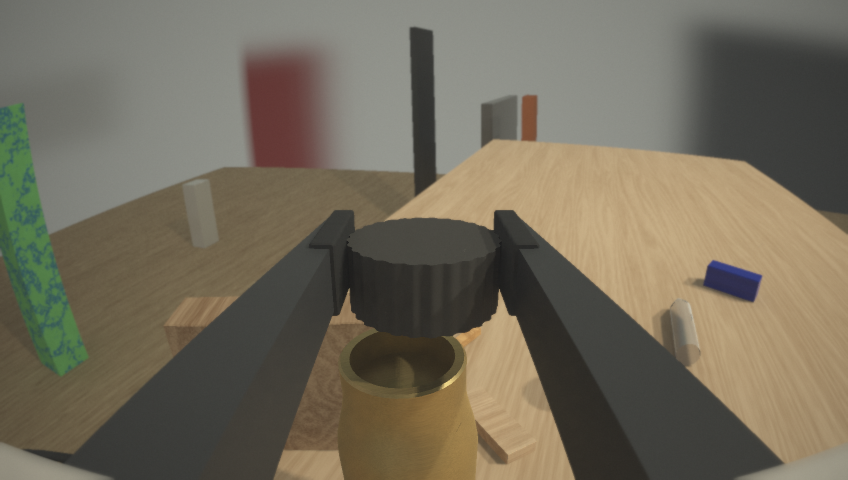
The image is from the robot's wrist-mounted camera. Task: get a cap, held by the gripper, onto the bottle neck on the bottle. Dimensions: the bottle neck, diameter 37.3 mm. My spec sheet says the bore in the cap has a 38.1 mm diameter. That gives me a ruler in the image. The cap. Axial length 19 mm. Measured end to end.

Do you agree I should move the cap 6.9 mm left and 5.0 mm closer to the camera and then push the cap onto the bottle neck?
No. Tilt the cap's top 2.9° closer to the camera, pivoting on its lower end. Then make that move, and slide it straight on.
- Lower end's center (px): (424, 301)
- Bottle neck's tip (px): (402, 355)
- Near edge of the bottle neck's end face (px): (402, 394)
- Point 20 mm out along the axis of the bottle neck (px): (398, 294)
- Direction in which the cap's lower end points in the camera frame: [0.00, 0.95, 0.31]
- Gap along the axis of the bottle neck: 14.6 mm
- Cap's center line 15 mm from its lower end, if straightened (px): (422, 252)
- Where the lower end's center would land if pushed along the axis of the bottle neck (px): (425, 344)
